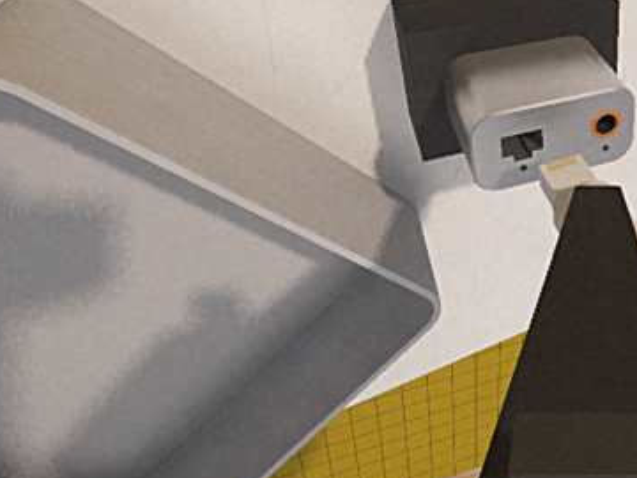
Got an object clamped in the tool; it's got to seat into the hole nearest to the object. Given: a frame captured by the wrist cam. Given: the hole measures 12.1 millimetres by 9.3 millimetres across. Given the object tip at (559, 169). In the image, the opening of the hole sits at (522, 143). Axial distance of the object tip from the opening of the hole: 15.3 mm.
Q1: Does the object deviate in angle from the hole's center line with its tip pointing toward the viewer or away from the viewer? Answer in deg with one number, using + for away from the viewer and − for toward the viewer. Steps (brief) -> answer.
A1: Tip at (559, 169)
10 mm back along its center line: (573, 192)
If it were straight, that would be at (573, 193)
The difference has a component of 0.4 px toward the viewer
At about 2.86 px/mm, that's 0.4 / 2.86 = 0.1 mm
Its rear end leans asin(0.1 / 10) = 1° that way, so its tip points away from the viewer
Answer: 1
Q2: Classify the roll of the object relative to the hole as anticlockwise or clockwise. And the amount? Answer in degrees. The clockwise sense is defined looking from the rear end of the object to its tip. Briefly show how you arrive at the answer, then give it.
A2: Across its tip, its midline runs from (538, 175) to (579, 163)
Matched to the hole, that would run from (538, 175) to (579, 164)
So it's rolled about 1° anticlockwise
Answer: Anticlockwise, 1 deg
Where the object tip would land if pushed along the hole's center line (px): (541, 137)
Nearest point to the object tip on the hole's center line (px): (539, 176)
